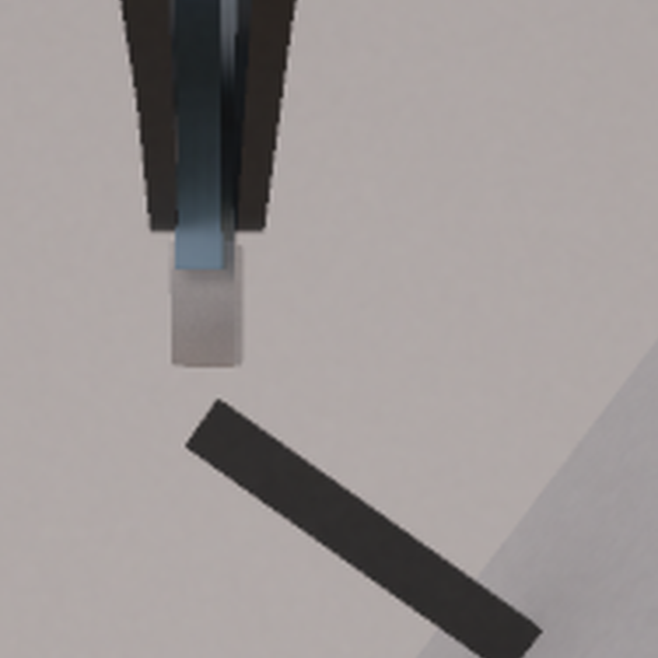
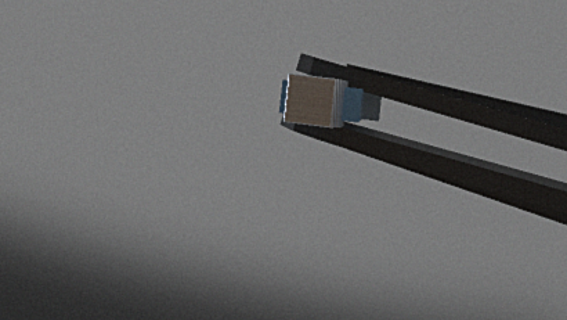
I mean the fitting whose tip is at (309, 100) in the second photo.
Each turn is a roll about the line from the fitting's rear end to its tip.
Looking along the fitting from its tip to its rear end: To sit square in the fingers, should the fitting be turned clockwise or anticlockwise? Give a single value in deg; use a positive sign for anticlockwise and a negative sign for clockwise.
-10
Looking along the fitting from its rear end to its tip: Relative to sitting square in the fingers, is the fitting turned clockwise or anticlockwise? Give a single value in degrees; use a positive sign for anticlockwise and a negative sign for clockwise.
-10
